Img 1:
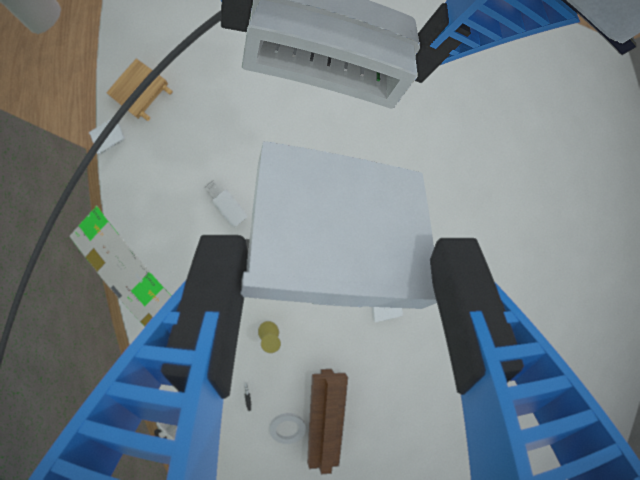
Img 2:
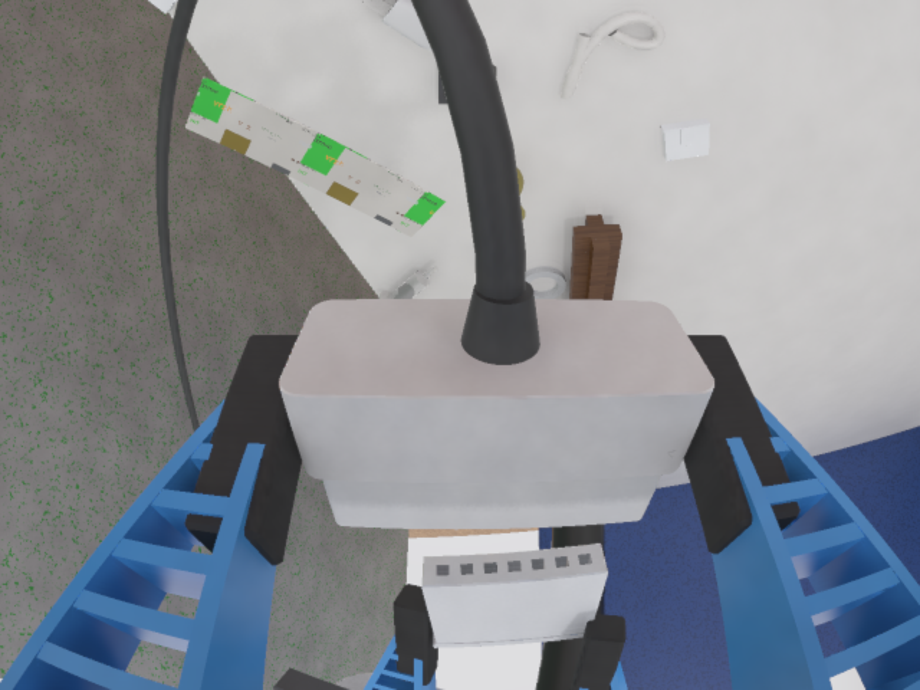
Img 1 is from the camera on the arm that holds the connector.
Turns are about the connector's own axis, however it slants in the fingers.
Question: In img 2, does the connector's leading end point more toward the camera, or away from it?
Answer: toward

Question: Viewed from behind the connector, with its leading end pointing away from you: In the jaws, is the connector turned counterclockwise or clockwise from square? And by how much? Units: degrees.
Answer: 16 degrees clockwise

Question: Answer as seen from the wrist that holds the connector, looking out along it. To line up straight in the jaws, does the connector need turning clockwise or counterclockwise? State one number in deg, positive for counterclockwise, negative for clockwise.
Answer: 16

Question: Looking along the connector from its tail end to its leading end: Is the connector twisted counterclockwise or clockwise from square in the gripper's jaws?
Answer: clockwise
